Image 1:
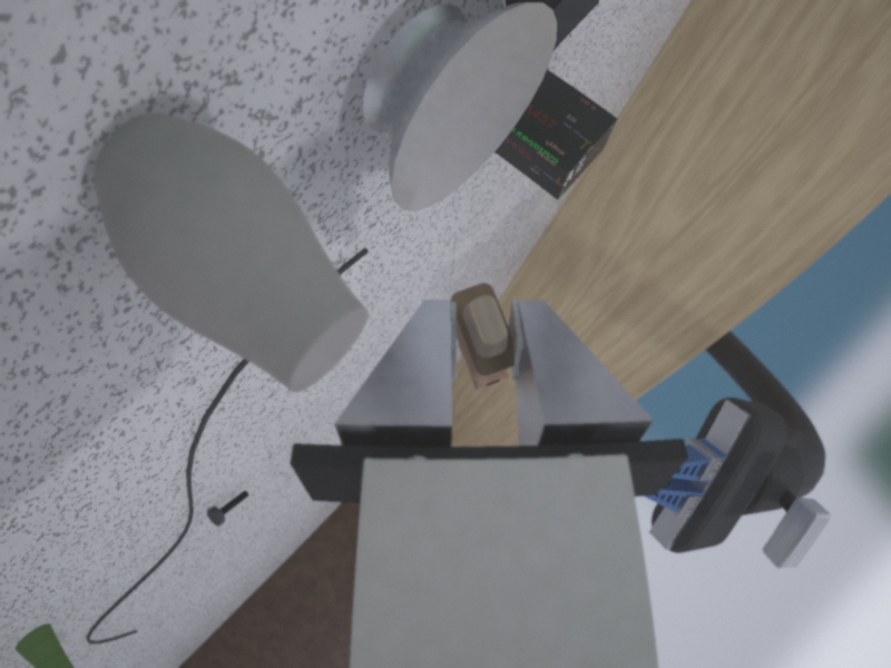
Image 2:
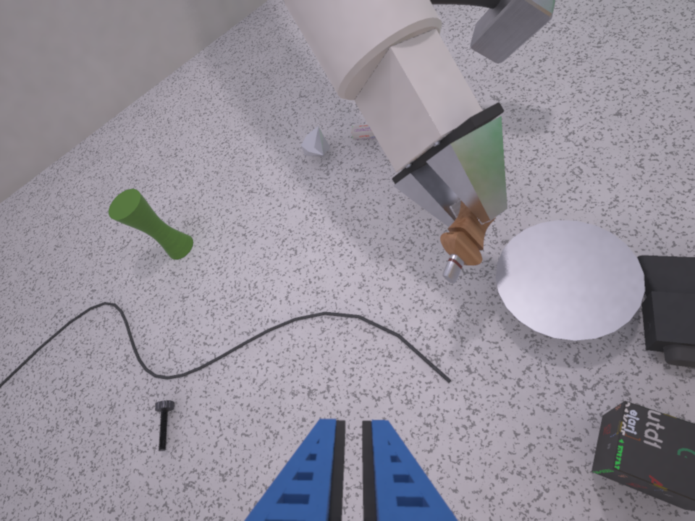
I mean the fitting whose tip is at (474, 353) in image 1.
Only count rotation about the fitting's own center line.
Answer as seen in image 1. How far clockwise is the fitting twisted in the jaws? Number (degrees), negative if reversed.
-20
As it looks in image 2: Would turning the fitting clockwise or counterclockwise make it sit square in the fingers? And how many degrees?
Counterclockwise, 20°
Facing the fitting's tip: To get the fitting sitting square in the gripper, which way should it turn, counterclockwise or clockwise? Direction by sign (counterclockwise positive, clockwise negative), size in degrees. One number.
20
